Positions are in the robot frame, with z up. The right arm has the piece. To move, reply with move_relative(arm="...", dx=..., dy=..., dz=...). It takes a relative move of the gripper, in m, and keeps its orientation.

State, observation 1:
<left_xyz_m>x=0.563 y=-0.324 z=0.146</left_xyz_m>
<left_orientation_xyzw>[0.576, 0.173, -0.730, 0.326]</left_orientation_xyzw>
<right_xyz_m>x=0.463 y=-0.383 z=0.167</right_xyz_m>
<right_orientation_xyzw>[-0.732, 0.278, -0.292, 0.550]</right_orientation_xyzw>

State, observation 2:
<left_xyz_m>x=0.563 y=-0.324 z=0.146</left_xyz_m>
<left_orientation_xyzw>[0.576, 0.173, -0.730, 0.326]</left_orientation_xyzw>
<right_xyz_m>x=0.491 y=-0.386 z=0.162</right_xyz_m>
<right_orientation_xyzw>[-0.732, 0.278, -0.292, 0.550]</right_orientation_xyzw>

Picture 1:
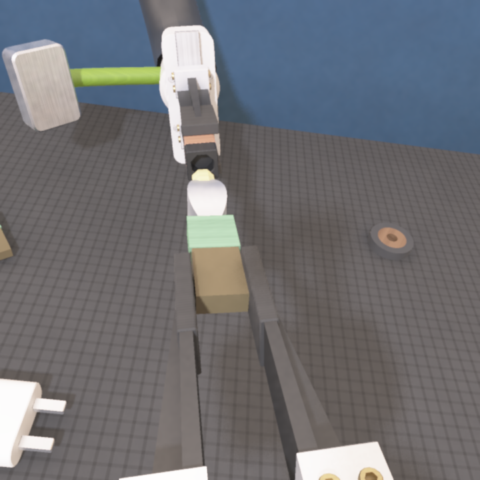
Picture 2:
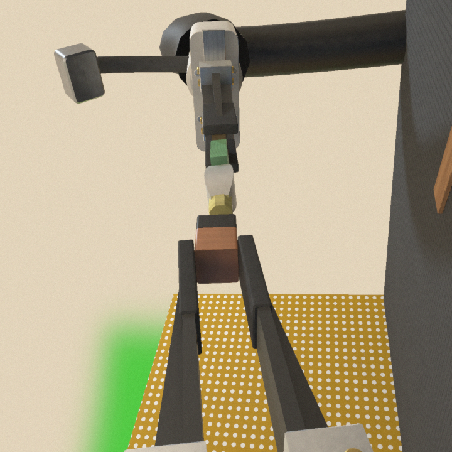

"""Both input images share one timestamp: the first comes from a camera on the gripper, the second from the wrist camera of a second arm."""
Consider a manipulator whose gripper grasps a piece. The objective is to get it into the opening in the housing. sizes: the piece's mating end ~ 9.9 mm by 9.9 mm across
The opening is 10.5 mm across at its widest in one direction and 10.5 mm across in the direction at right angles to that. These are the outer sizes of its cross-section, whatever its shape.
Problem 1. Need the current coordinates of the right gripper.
x=0.491 y=-0.386 z=0.162
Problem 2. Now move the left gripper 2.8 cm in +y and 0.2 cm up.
move_relative(arm="left", dx=0.000, dy=0.028, dz=0.002)
